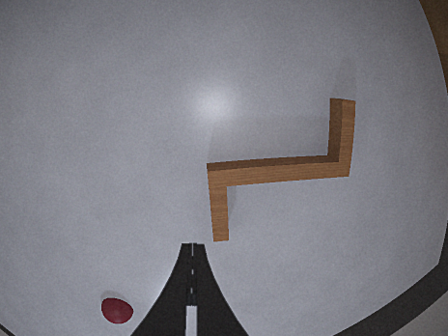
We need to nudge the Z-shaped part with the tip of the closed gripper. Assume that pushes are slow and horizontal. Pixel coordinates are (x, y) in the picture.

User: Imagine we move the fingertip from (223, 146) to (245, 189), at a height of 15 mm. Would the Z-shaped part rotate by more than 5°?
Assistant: Yes

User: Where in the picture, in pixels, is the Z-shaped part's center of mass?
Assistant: (282, 169)
